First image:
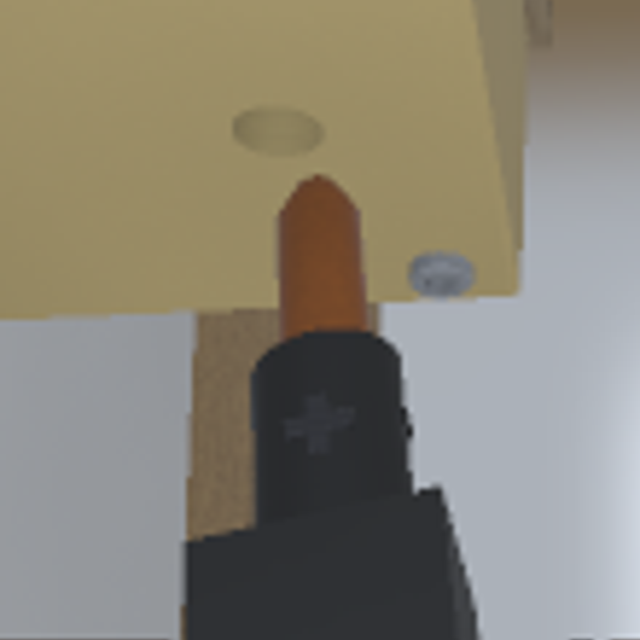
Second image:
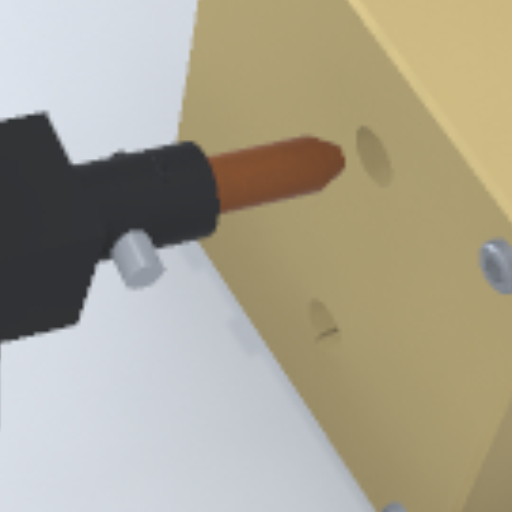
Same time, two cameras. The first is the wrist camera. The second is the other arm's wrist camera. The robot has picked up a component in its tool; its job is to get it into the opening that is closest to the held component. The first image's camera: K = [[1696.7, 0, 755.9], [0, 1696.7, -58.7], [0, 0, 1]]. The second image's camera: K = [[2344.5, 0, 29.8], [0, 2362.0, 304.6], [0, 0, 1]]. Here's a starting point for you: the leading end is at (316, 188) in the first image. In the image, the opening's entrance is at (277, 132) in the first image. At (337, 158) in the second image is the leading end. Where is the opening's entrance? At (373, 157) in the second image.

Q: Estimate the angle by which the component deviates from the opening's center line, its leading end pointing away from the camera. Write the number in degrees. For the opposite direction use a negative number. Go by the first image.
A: +9

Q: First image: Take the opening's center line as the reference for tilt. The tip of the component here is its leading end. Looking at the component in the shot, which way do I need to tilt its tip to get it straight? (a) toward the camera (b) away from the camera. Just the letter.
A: a

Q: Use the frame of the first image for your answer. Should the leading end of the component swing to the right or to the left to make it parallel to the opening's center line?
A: right

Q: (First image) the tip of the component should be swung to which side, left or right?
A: right

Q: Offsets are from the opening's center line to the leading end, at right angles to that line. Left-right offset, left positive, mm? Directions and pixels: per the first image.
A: -3.0 mm

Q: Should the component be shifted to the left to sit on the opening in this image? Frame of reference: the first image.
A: Yes

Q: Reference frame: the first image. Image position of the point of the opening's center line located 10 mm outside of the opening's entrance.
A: (259, 263)

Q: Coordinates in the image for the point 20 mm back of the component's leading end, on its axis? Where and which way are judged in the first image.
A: (331, 455)

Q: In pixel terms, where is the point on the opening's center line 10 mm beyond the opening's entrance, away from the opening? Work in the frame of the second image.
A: (281, 198)

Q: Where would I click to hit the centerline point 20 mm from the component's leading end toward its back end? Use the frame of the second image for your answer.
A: (139, 202)

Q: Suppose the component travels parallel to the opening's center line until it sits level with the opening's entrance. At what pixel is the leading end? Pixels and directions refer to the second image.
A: (379, 139)

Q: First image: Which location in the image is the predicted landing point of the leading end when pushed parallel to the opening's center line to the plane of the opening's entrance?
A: (323, 131)
